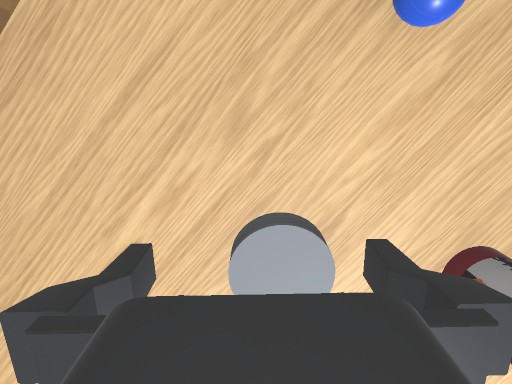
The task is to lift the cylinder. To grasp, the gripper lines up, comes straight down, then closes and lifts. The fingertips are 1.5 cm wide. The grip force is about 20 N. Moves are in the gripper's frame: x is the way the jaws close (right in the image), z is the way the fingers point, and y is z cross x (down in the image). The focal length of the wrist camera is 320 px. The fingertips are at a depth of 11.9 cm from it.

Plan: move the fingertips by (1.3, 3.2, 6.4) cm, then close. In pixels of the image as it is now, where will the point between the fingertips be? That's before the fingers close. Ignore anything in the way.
(280, 255)

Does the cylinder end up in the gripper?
Yes

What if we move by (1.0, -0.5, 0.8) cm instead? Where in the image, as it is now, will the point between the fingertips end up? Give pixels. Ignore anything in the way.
(284, 237)

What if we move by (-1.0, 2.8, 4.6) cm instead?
(239, 266)

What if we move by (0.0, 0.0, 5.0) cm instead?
(258, 213)
